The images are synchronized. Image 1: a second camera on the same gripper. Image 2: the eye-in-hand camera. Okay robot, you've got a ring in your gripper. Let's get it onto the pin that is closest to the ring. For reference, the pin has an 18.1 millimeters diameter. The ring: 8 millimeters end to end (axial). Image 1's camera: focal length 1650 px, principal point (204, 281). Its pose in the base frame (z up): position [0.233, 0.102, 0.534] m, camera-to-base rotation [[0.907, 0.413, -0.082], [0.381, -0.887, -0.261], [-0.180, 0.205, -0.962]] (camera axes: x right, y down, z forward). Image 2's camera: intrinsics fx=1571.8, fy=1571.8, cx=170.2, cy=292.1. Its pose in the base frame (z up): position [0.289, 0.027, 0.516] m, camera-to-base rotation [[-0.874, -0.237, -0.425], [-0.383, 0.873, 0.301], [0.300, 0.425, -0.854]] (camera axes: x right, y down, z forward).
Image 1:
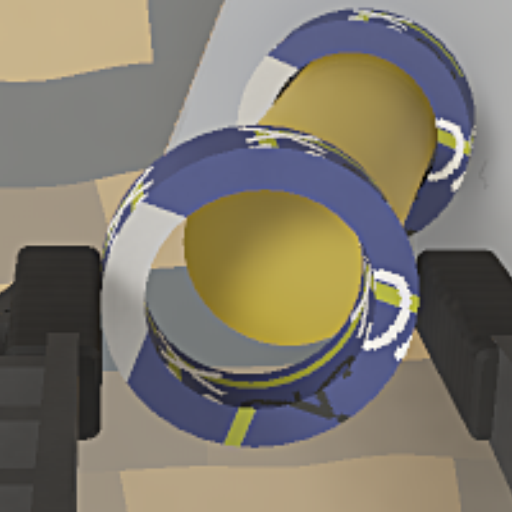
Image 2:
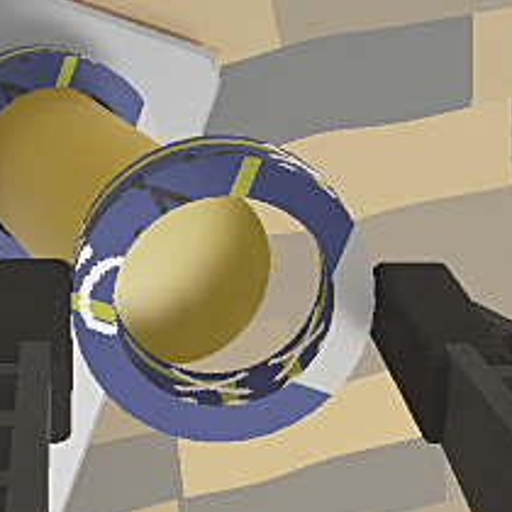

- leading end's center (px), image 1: (252, 271)
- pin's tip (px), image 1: (282, 250)
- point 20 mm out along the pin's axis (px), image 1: (234, 328)
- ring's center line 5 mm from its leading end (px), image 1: (257, 290)
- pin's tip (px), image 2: (181, 273)
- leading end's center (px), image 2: (216, 275)
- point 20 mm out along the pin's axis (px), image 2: (268, 346)
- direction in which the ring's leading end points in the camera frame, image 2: [-0.06, -0.33, 0.94]
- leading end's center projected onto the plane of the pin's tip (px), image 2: (200, 263)
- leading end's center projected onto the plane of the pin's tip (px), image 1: (261, 258)
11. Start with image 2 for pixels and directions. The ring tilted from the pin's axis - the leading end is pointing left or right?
right
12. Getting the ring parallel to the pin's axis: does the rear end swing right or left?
right
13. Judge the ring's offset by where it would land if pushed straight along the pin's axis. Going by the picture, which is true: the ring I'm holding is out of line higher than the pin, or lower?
higher
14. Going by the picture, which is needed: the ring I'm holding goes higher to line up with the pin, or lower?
lower
